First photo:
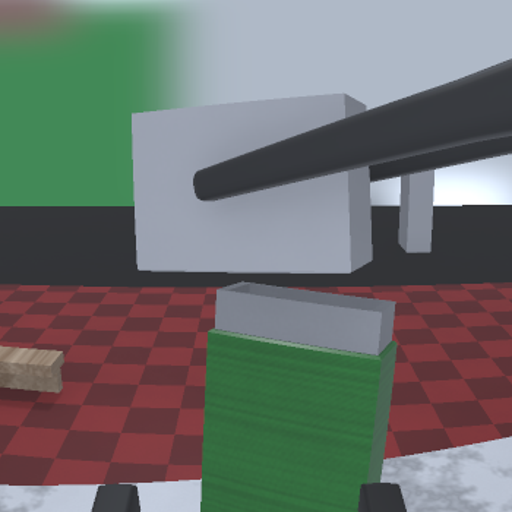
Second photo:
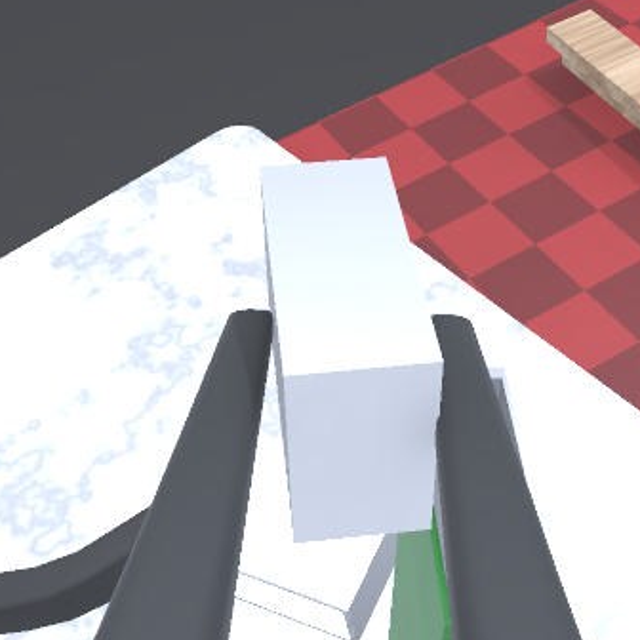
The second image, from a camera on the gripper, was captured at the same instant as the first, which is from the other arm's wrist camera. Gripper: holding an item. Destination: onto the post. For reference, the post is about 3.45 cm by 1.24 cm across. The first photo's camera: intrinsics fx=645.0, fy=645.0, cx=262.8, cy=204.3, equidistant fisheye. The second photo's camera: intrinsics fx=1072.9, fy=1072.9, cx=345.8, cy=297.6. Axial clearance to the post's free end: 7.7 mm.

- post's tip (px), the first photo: (306, 296)
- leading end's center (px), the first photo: (255, 266)
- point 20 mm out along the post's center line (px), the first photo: (313, 197)
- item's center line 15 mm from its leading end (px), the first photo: (252, 181)
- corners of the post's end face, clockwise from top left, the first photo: (216, 289), (242, 281), (395, 301), (381, 312)
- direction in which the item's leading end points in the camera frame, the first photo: [0.04, 1.00, 0.02]
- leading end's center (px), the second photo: (342, 419)
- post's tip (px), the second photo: (482, 465)
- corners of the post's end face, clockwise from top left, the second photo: (421, 371), (504, 366), (555, 576), (457, 583)
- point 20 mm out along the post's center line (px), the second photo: (500, 371)
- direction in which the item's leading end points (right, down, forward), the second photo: [0.01, 0.76, 0.65]
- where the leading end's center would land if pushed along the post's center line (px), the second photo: (342, 454)
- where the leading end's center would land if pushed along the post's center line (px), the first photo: (252, 309)
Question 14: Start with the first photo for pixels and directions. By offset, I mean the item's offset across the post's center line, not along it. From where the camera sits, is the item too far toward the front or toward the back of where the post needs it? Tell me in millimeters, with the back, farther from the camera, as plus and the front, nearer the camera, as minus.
-16 mm
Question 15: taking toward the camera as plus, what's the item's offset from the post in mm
+16 mm
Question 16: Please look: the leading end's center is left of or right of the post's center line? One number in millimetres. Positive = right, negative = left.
-10
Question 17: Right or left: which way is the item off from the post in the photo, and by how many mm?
Left, 10 mm
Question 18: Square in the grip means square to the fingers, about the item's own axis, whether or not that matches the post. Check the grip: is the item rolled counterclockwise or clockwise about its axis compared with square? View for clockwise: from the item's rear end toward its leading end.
counterclockwise
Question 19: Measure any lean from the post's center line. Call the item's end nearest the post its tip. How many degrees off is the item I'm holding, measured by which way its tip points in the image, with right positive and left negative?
5.8°
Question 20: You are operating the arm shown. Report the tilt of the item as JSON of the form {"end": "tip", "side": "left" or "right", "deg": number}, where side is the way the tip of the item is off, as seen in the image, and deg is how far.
{"end": "tip", "side": "right", "deg": 5.8}
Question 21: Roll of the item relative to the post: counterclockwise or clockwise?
counterclockwise
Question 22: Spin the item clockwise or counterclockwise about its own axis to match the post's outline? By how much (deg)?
2.3° clockwise
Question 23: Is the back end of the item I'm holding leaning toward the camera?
No.
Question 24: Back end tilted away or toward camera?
away
